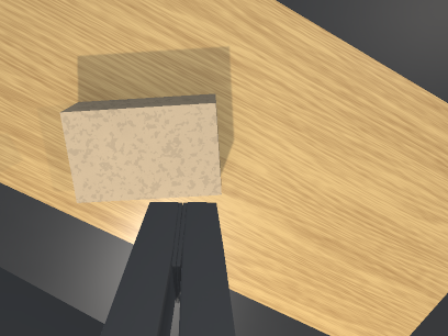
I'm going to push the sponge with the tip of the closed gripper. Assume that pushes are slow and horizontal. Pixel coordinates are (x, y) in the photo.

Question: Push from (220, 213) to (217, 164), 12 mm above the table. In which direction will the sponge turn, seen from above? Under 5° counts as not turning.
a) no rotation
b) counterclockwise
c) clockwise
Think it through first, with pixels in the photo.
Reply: In the photo, it goes mostly up.
The center of mass is at (147, 147).
The push's line passes right of the center of mass.
Pushing up, right of the center of mass, turns it counterclockwise.
Answer: b
